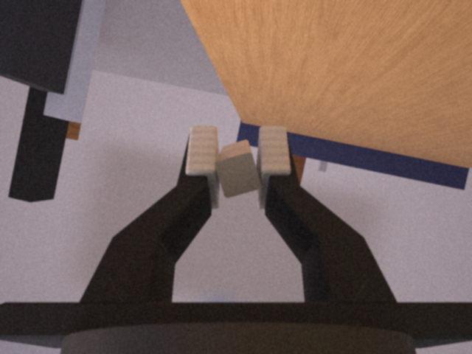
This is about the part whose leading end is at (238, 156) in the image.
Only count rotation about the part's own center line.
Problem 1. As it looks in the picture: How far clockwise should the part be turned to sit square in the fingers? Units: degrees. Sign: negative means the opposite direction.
+16.4
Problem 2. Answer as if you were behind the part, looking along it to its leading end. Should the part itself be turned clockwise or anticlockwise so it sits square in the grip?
Clockwise
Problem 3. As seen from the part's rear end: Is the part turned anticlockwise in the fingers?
Yes
